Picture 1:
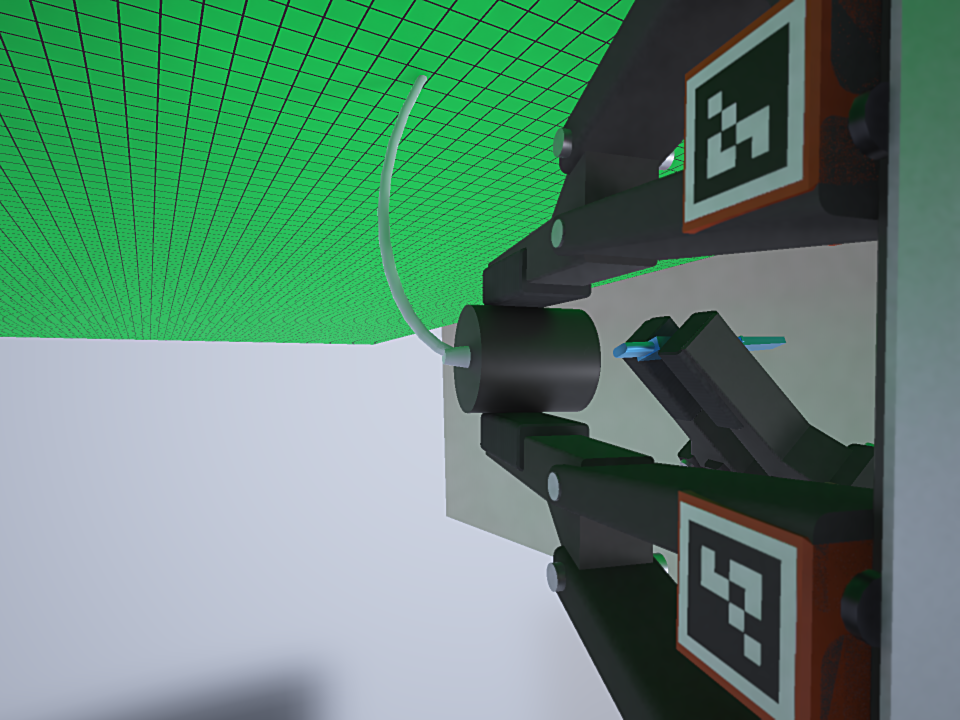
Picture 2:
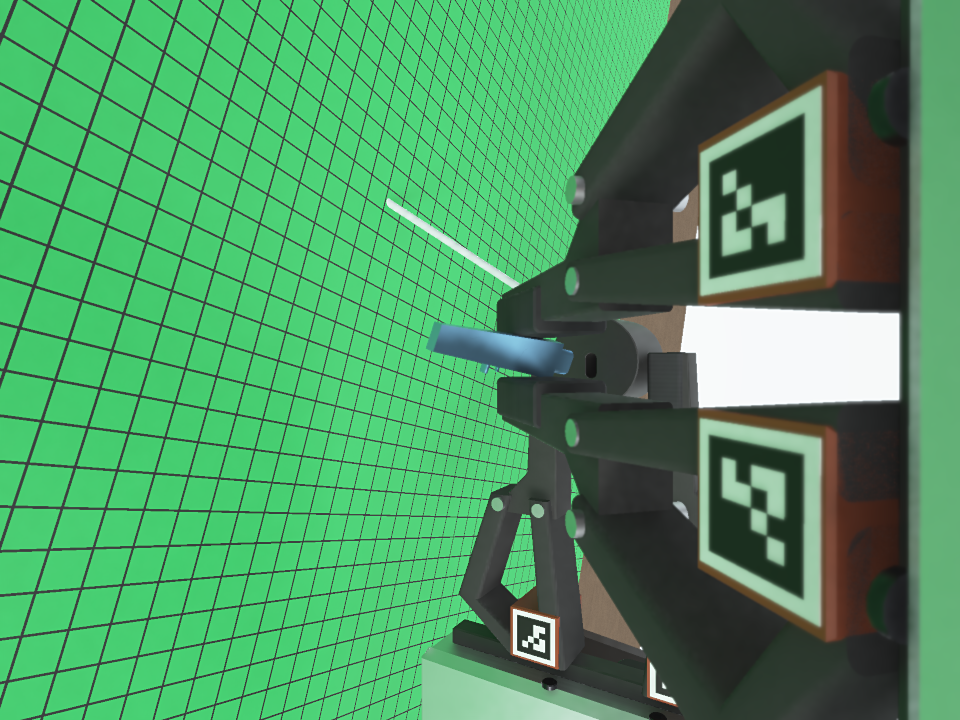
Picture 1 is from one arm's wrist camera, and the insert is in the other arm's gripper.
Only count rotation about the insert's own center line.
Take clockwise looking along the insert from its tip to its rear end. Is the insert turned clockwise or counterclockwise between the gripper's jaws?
Counterclockwise
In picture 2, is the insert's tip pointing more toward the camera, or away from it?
Away
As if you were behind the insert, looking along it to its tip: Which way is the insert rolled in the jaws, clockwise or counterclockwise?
Clockwise
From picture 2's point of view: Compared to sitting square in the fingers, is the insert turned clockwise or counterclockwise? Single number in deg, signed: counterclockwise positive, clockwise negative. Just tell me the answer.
-19.0
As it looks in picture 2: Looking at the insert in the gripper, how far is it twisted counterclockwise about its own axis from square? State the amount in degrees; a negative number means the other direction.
-19.0
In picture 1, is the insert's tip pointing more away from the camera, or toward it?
Toward
